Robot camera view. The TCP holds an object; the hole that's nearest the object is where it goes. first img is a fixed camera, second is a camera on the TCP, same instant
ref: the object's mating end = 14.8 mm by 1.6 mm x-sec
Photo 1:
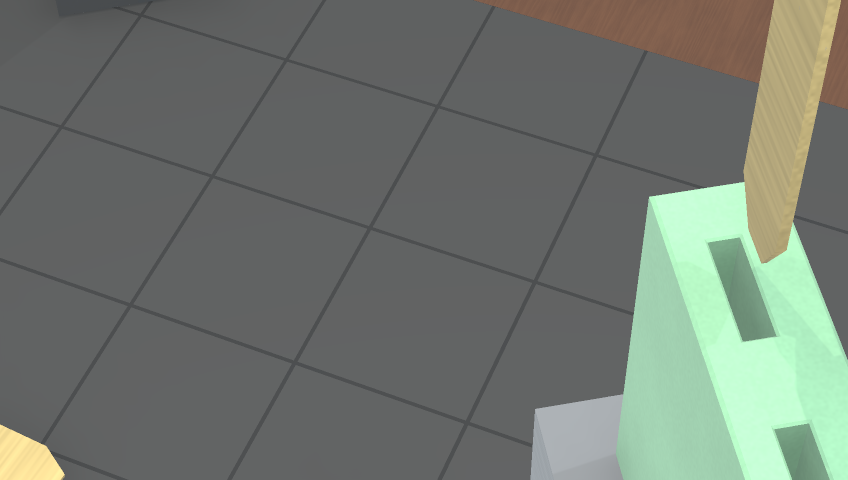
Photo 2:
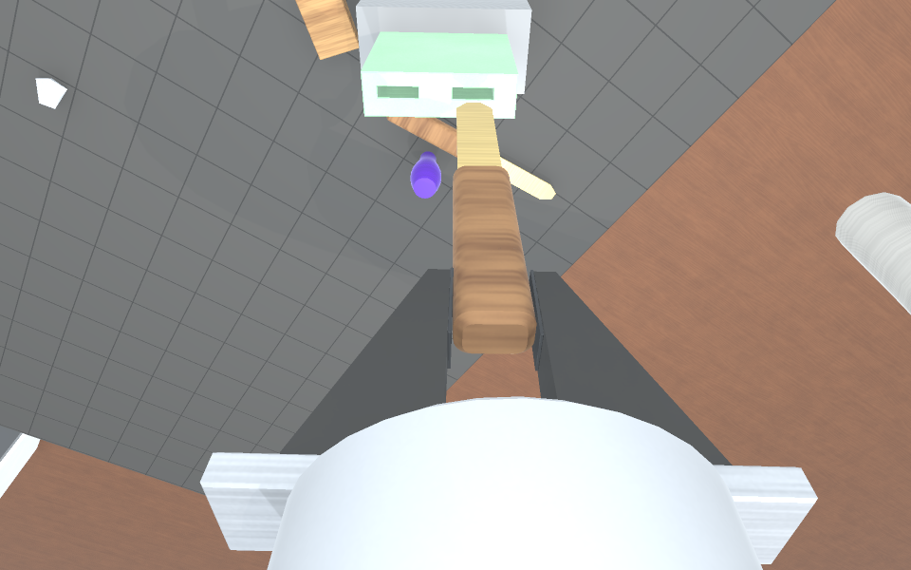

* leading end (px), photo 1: [757, 246]
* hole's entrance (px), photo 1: [741, 286]
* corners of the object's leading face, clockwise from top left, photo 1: [748, 229], [753, 228], [766, 262], [761, 263]
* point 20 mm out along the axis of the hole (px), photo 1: [759, 199]
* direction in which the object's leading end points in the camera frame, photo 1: [0.01, 0.62, 0.78]
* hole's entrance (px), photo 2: [472, 93]
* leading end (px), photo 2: [473, 103]
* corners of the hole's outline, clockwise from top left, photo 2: [452, 87], [493, 88], [493, 99], [452, 99]
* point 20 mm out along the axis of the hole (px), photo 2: [473, 109]
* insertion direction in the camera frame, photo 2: [0.01, -0.60, 0.80]
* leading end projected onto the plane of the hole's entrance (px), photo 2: [473, 96]
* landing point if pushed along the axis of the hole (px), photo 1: [749, 284]

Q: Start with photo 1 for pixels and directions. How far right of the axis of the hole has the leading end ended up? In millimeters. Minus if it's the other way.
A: 1.0

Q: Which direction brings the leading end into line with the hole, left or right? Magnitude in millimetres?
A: left, 1.0 mm

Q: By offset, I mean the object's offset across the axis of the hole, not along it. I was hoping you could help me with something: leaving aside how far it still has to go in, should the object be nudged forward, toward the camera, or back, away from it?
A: forward

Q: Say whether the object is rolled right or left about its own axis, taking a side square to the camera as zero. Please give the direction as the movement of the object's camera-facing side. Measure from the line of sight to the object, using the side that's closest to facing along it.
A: right

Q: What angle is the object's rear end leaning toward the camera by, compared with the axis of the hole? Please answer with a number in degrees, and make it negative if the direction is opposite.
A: -1
